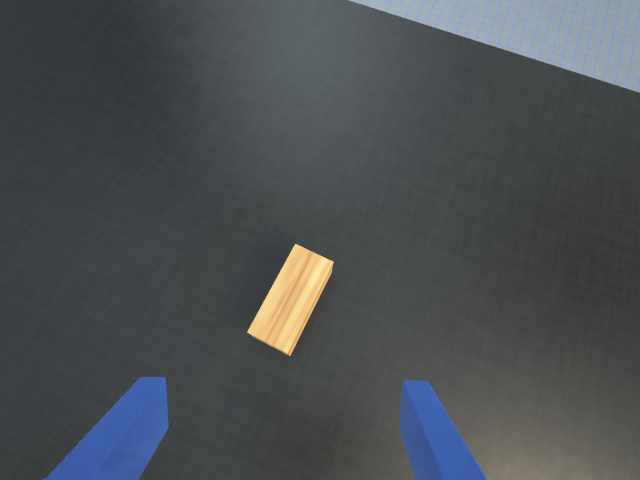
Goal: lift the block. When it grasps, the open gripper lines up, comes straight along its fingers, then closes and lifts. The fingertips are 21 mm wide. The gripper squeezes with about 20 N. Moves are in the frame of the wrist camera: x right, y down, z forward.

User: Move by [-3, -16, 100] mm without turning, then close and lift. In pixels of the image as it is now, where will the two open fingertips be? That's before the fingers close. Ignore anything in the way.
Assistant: [225, 309] and [362, 311]

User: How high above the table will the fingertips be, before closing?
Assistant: 38 mm

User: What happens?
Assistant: The fingers miss it, and close on air.

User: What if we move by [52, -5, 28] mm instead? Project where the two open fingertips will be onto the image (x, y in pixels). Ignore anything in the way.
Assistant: [310, 366] and [505, 369]

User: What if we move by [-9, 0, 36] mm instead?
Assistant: [177, 370] and [364, 372]
